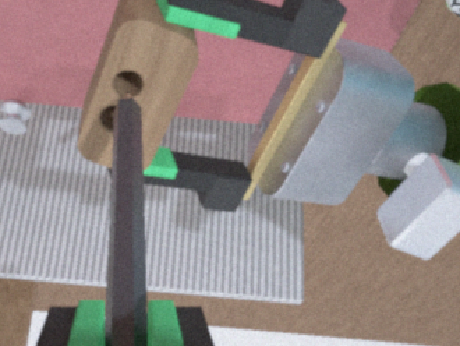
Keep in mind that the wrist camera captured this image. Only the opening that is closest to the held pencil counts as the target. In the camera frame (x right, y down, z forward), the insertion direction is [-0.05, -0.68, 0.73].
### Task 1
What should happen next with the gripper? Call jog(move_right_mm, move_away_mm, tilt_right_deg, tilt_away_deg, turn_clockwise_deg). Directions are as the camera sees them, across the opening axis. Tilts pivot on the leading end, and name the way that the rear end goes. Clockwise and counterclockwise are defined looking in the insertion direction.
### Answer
jog(0.1, 0.0, 0, 0, 0)
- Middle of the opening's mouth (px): [128, 85]
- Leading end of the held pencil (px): [127, 93]
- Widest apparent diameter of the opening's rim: 30 px
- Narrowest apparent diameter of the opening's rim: 28 px
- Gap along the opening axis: 6.5 mm
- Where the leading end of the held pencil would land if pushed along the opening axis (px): [128, 85]
